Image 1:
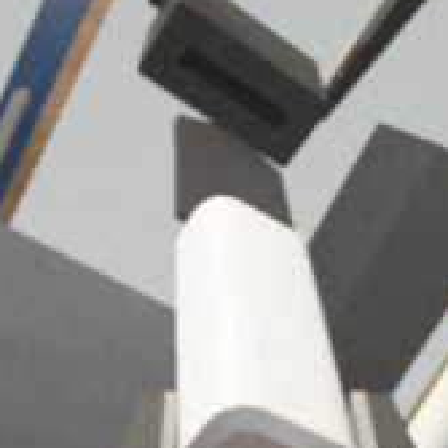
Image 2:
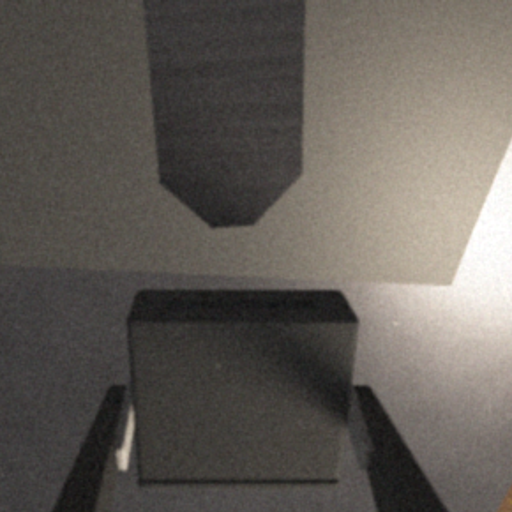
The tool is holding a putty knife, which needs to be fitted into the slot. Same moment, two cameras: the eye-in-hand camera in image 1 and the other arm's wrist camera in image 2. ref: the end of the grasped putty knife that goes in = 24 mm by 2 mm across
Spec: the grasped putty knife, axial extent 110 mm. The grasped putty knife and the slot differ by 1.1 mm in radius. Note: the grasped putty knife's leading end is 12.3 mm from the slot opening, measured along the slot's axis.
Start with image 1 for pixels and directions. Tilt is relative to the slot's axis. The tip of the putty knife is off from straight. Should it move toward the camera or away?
away

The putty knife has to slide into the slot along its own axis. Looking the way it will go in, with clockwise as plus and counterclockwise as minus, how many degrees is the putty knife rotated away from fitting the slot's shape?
-2.5°

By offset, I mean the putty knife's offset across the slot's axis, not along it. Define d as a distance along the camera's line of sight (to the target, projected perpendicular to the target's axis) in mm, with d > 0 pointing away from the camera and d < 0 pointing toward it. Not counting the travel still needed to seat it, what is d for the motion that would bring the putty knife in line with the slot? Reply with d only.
-5

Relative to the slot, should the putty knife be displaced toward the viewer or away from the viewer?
Toward the viewer

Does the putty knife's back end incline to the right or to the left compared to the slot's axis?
right

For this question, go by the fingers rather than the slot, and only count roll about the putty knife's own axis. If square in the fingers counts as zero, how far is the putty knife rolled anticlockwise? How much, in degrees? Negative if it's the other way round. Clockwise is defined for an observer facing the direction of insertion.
-31.6
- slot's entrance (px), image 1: (234, 89)
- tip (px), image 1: (226, 133)
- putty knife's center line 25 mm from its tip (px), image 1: (232, 182)
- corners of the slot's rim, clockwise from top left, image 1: (187, 45), (290, 114), (278, 131), (177, 62)
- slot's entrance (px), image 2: (241, 304)
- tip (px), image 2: (232, 226)
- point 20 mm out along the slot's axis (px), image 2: (244, 184)
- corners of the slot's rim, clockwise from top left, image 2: (168, 300), (313, 300), (316, 308), (166, 308)
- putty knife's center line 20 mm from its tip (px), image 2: (227, 97)
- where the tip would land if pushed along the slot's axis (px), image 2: (231, 294)
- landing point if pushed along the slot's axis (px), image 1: (226, 114)

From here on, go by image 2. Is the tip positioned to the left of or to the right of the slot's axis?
left

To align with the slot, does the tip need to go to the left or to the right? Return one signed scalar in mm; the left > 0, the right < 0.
-2

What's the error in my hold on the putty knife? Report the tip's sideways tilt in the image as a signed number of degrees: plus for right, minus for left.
3.1°
